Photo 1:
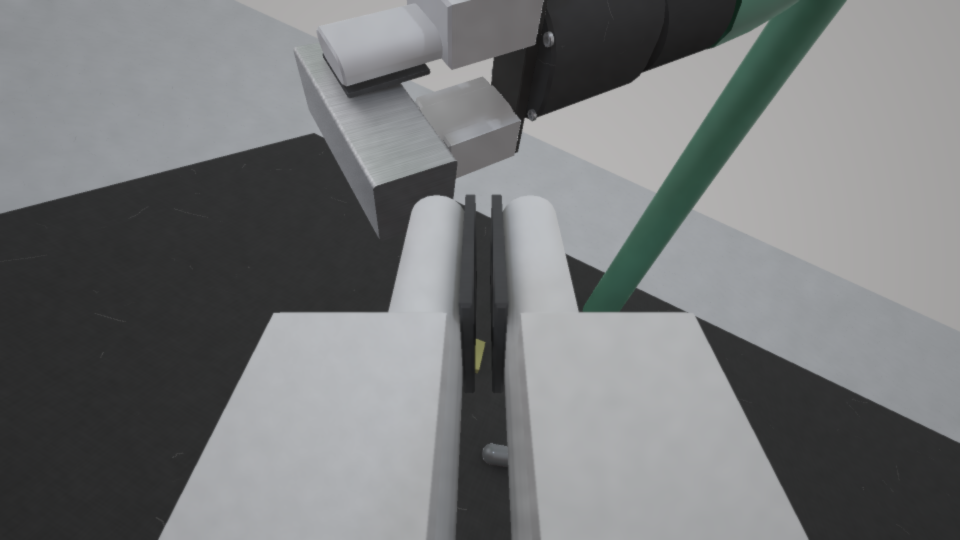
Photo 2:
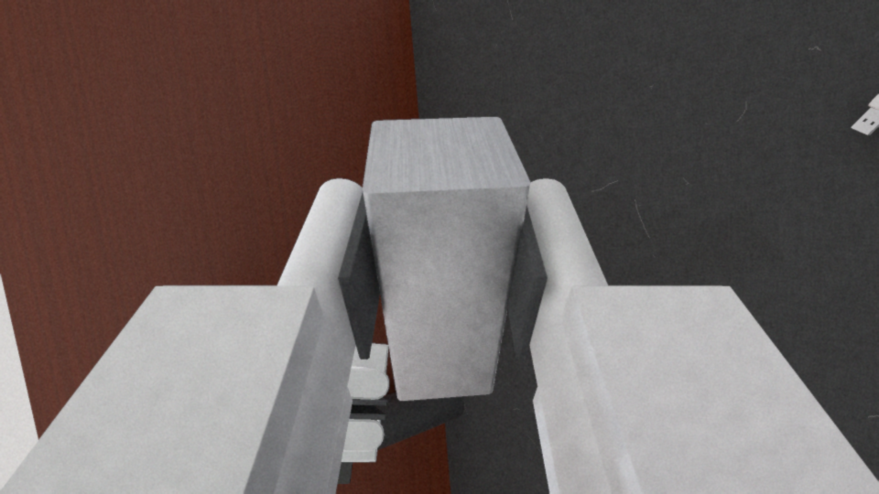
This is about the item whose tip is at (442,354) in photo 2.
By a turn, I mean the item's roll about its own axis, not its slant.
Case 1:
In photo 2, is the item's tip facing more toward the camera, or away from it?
Away
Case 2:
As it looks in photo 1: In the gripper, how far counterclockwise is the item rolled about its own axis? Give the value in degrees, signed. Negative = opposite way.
-4
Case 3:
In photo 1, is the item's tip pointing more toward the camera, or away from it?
Toward
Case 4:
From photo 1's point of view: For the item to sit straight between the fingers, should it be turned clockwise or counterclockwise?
Counterclockwise
